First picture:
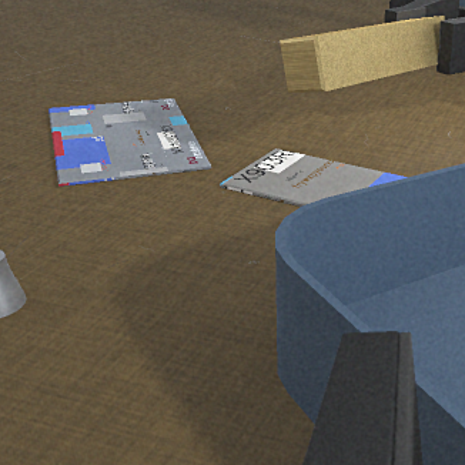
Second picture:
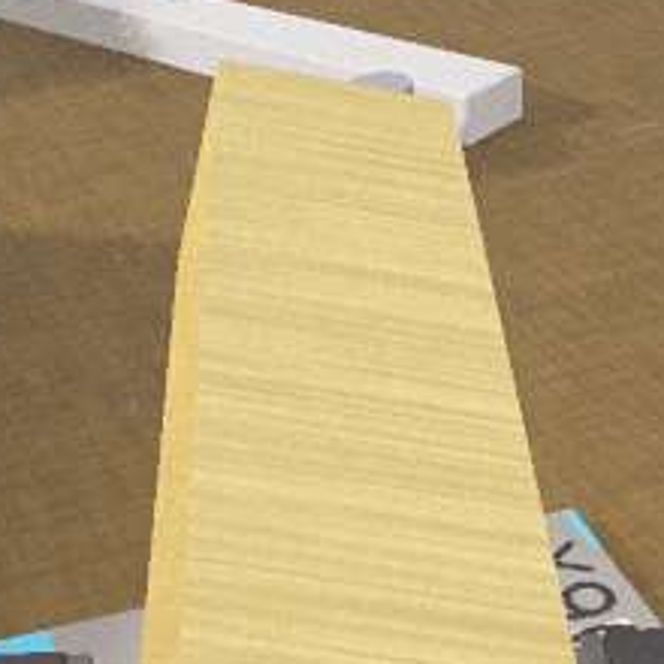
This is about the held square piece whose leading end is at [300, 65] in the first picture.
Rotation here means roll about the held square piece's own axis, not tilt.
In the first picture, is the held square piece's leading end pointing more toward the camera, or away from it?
Toward
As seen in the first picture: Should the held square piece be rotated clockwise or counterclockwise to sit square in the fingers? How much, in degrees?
Clockwise, 14.6°
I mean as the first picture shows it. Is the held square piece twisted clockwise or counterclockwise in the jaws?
Counterclockwise
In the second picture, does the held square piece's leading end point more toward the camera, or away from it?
Away
